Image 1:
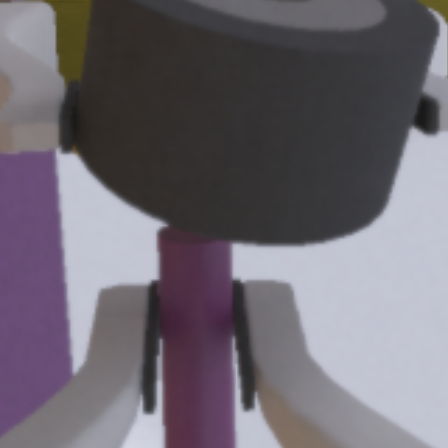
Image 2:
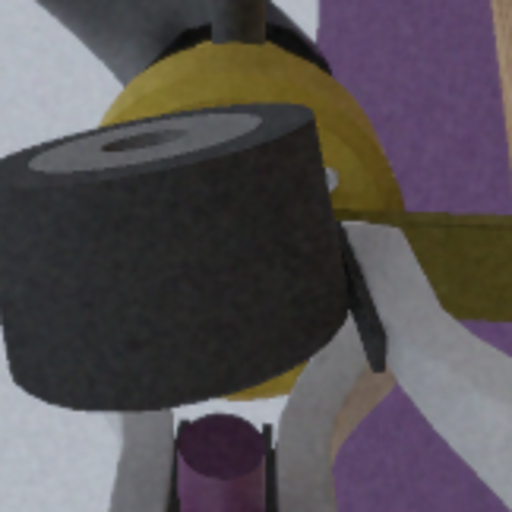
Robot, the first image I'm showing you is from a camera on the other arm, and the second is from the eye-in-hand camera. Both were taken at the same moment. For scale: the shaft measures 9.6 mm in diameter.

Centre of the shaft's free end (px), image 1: (194, 231)
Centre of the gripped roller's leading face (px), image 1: (231, 155)
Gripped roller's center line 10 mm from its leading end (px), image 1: (247, 81)
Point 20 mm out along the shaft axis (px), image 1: (189, 77)
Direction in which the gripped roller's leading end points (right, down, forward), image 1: [-0.17, 0.92, 0.36]
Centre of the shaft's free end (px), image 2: (221, 444)
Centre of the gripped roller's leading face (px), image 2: (180, 331)
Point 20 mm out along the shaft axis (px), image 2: (221, 285)
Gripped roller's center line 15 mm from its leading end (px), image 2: (156, 199)
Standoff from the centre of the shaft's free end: 11 mm
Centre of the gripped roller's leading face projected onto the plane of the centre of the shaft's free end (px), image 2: (181, 412)
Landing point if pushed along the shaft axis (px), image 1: (233, 242)
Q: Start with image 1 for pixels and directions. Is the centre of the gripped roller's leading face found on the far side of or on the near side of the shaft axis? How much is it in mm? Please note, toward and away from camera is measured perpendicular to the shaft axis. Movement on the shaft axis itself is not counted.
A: 4 mm to the near side
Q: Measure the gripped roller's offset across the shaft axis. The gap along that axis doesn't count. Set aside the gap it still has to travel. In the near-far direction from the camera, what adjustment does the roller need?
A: Move it farther from the camera.
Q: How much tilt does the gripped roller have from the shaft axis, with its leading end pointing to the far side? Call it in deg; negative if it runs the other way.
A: 15
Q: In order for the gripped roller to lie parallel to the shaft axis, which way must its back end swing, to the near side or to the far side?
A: Far side
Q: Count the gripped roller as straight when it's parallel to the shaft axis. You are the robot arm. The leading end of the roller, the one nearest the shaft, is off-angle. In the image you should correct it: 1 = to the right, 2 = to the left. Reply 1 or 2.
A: 1
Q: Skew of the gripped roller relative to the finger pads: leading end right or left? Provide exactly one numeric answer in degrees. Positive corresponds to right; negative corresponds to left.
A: -10
